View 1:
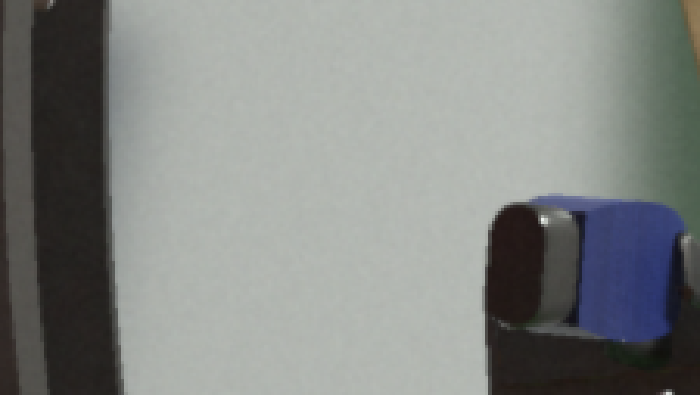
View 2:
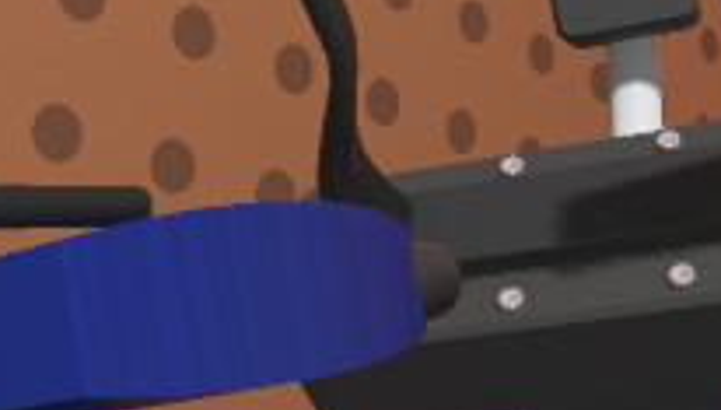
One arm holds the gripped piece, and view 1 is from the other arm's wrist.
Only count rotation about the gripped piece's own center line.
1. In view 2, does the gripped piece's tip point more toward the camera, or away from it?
Away

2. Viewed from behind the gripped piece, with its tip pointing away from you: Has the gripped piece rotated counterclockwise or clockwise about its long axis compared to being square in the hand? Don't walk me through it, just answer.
Counterclockwise
